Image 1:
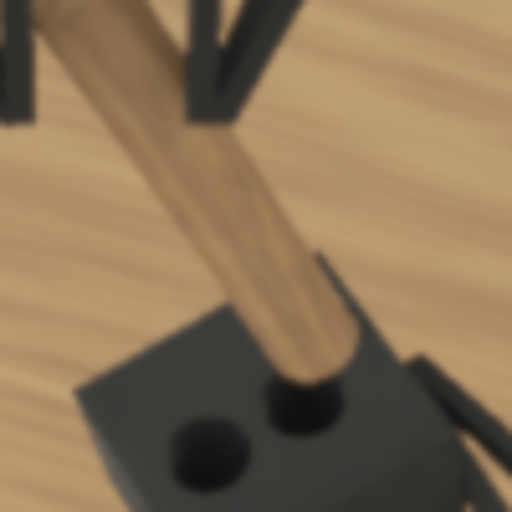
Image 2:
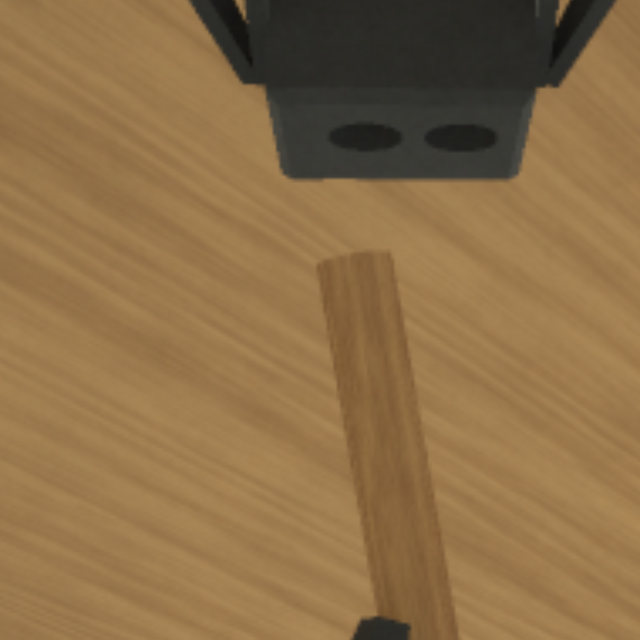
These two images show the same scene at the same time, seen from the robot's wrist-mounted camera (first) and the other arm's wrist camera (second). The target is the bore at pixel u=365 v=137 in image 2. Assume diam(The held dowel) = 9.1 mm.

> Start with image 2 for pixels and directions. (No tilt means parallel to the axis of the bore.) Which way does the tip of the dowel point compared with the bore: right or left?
Left

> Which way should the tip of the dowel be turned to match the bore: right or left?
Right

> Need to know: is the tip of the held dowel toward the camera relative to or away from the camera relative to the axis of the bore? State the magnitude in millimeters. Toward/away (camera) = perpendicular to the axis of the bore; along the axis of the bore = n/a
5 mm toward

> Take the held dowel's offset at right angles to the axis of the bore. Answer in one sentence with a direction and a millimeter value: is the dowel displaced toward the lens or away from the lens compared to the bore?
It is displaced 5 mm toward the lens.

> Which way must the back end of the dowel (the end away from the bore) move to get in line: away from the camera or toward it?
Toward it
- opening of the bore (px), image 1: (303, 399)
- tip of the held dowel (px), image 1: (314, 342)
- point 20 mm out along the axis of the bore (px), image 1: (278, 301)
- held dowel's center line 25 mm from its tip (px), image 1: (223, 205)
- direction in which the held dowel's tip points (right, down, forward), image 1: [0.40, 0.34, 0.85]
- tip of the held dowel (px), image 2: (354, 259)
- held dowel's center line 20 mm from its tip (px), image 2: (383, 425)
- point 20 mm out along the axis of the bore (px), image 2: (363, 290)
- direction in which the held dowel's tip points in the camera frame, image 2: [-0.17, -0.98, -0.03]
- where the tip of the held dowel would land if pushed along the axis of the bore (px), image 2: (356, 123)
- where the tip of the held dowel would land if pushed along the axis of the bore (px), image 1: (334, 426)

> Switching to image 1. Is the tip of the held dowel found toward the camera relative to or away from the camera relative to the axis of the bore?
toward

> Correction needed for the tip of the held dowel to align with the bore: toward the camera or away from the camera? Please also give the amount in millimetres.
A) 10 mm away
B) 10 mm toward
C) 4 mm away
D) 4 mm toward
C
